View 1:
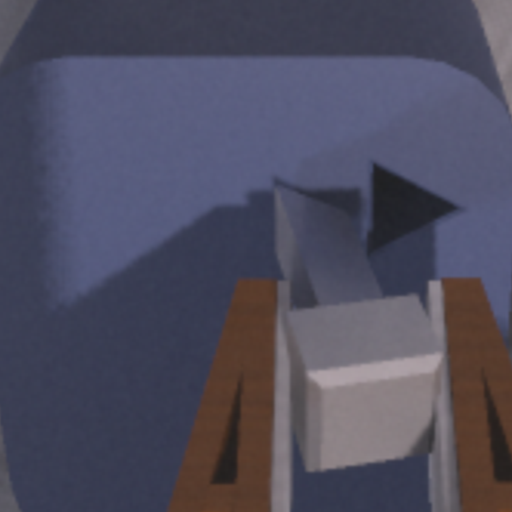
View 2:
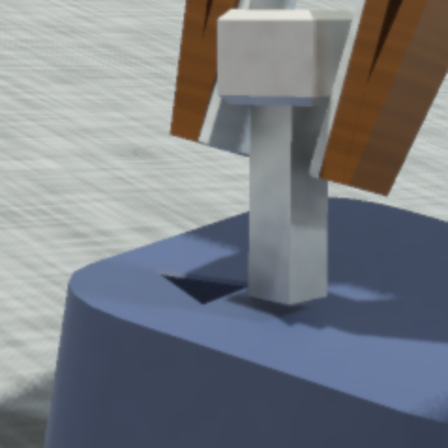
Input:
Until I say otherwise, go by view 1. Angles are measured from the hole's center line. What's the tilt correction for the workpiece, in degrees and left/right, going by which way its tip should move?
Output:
12° right
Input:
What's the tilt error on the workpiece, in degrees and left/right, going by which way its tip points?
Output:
12° left
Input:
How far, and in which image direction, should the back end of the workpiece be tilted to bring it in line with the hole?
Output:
12° to the left
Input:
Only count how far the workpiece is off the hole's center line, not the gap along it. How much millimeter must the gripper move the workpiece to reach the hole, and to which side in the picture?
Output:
10 mm to the right
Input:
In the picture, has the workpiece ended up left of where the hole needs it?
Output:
Yes
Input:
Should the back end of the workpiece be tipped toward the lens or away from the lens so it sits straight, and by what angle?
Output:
Toward the lens, 6°
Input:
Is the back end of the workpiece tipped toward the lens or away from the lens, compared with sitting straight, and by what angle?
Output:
Away from the lens, 6°
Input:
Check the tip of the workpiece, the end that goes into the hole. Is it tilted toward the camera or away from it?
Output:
Toward the camera
